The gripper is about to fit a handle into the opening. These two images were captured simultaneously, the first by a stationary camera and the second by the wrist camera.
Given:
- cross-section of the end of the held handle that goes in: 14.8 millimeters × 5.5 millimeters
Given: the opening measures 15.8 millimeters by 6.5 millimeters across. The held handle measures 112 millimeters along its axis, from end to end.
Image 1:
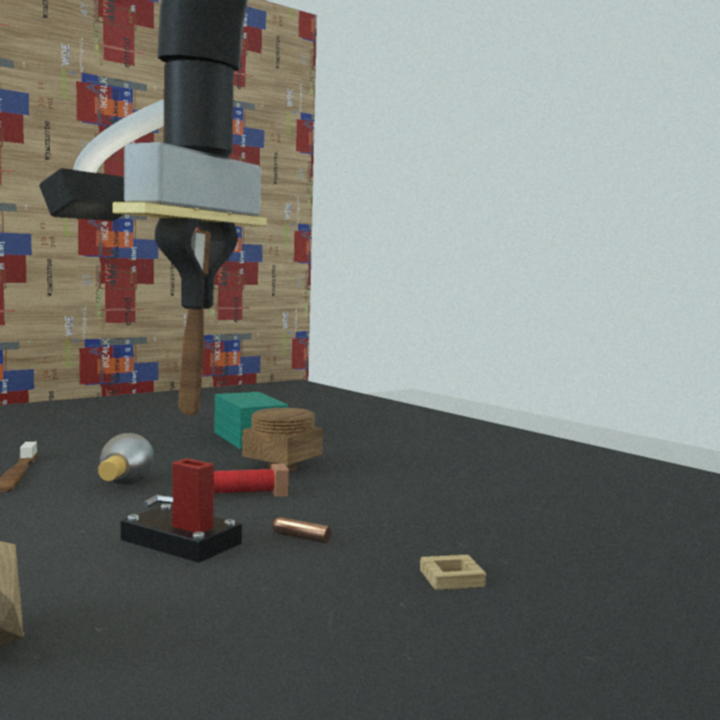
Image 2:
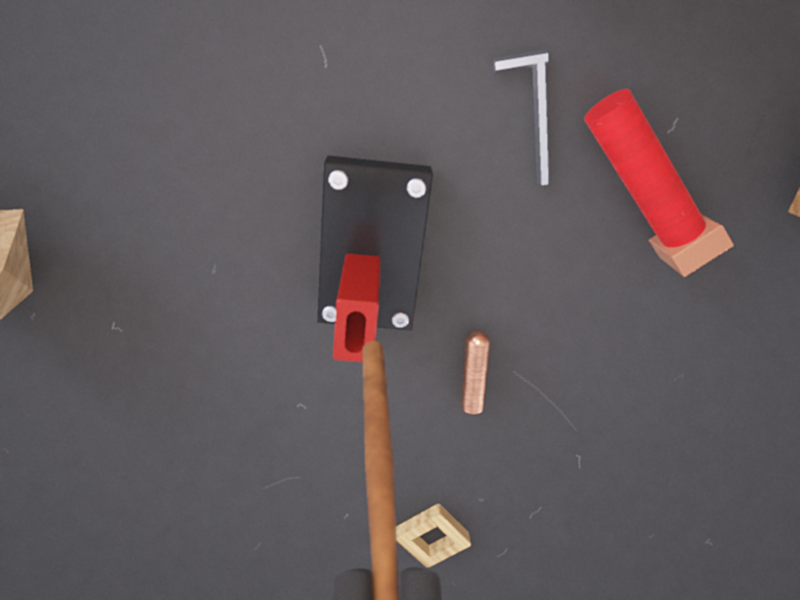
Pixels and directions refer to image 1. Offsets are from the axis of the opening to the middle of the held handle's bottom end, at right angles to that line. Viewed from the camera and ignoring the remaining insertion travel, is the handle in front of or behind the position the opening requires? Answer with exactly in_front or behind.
behind
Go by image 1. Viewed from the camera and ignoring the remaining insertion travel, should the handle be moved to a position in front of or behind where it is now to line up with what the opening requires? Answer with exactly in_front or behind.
in_front
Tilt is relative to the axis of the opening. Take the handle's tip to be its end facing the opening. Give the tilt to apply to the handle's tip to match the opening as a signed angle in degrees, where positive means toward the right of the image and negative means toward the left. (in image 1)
+3°
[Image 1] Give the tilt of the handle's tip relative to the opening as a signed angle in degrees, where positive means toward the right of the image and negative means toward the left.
-3°
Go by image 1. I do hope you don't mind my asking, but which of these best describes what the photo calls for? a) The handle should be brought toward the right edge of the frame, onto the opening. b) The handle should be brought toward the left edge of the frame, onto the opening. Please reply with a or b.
a
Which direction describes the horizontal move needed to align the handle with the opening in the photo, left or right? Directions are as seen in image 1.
Right
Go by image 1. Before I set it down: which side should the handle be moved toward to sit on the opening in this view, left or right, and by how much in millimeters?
Right, 2.9 millimeters
